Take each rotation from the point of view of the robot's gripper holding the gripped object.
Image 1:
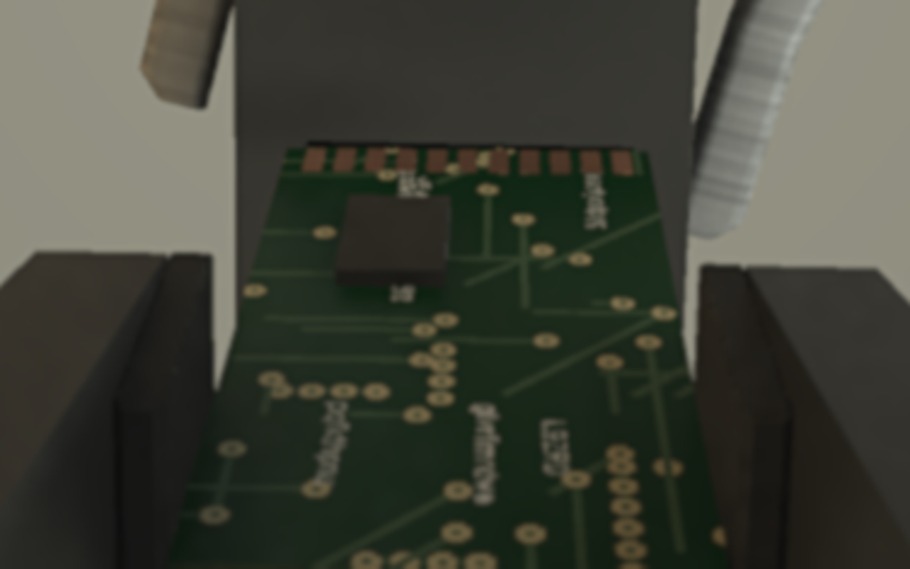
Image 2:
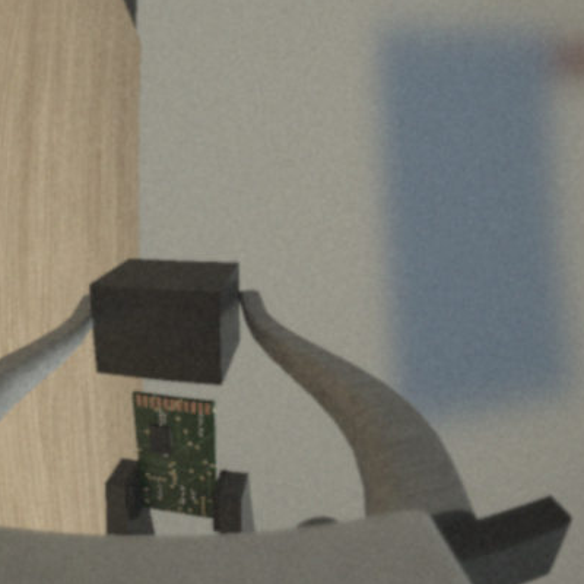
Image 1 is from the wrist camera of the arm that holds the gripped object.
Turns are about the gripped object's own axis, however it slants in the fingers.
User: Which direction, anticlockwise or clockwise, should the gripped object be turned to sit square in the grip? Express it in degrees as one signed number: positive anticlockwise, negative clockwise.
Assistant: -1

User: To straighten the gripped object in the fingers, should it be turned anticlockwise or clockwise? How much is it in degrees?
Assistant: 1 degree clockwise
